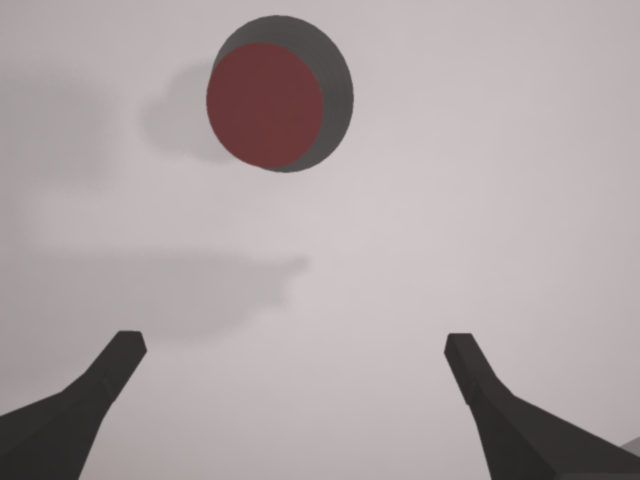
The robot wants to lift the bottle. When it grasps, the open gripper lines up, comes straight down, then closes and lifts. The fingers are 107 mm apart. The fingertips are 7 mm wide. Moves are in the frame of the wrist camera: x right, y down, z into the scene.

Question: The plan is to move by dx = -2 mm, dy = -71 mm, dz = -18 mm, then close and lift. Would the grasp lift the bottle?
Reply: Yes.

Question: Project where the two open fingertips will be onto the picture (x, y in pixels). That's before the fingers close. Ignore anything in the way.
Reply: [106, 125] and [459, 125]

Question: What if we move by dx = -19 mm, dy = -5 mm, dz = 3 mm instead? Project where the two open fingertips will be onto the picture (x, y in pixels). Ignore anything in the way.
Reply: [98, 324] and [389, 326]

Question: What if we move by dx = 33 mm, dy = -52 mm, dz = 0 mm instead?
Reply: [238, 196] and [539, 196]
